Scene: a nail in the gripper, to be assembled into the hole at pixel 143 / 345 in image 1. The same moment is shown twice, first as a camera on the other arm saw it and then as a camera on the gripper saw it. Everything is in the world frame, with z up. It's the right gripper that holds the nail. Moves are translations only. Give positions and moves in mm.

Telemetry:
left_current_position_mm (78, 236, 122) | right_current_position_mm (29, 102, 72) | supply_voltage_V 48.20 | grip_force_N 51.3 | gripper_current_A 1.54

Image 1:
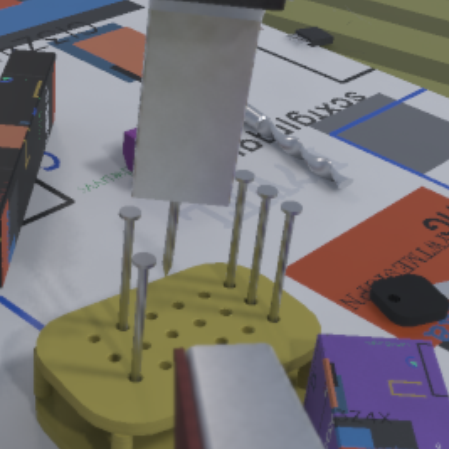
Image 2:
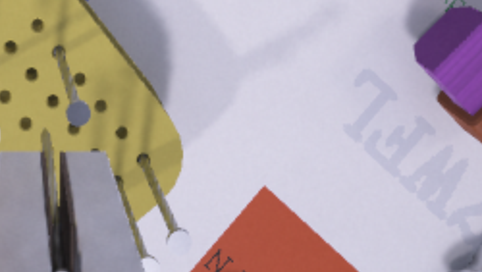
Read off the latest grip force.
51.3 N

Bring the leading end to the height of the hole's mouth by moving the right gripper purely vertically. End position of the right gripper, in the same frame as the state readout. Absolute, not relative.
(29, 102, 51)
